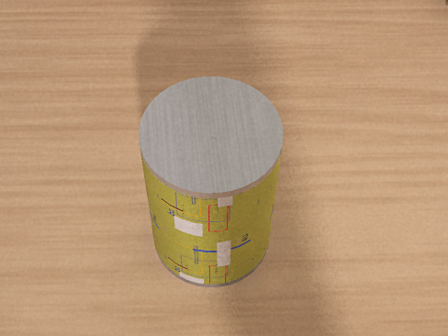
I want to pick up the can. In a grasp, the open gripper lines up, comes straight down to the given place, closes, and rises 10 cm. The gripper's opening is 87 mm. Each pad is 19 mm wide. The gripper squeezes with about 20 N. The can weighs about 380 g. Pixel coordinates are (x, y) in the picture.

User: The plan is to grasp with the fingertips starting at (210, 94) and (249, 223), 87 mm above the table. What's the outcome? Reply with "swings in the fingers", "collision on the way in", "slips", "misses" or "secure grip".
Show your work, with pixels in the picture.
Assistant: Way in: clear.
The fingers overlap it by 23 mm from their tips.
Width at the pads: 73 mm
Once gripped, the pads press on it head-on.
Weight: about 380 g
Center of mass: (211, 188), 10 mm horizontally from the middle of where it's gripped
The pads can hold that.
Answer: secure grip
